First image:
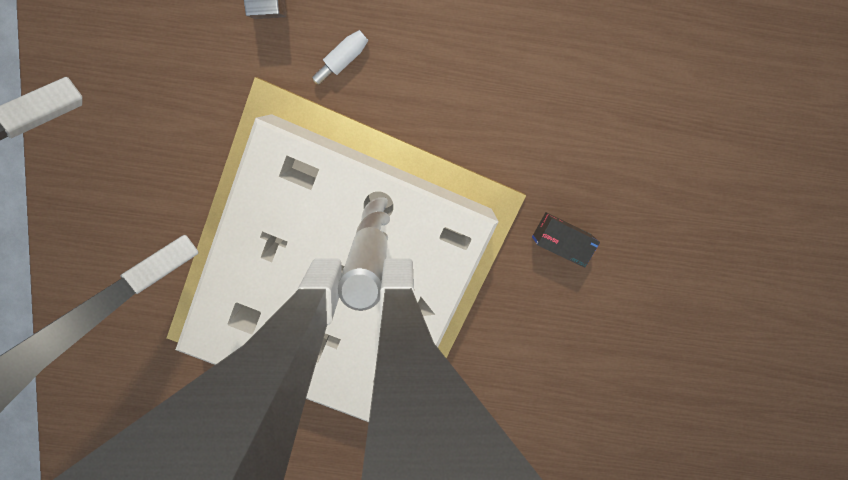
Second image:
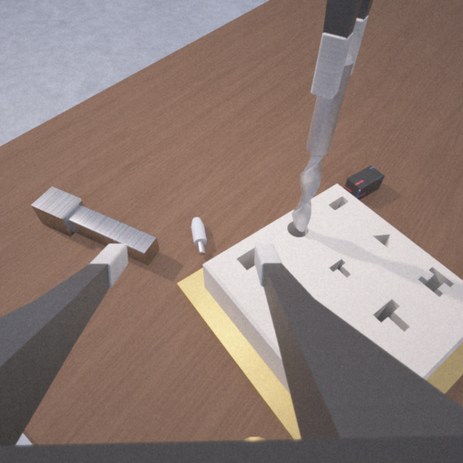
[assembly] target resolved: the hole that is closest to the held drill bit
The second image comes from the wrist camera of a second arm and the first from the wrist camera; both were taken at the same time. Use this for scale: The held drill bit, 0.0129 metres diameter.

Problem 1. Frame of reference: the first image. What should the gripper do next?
It's lined up and straight, so slide it straight in.
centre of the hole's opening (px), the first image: (378, 206)
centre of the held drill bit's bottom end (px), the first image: (378, 208)
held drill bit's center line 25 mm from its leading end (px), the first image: (375, 219)
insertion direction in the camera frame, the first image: [0.00, -0.27, 0.96]
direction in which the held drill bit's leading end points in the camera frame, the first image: [-0.03, -0.26, 0.97]
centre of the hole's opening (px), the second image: (297, 229)
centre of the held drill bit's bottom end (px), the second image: (298, 225)
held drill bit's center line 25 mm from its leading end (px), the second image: (305, 199)
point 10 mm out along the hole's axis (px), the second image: (300, 219)
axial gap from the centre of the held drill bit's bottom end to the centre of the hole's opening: 0.41 cm
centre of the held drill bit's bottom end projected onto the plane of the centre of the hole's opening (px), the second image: (297, 228)
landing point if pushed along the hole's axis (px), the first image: (378, 206)
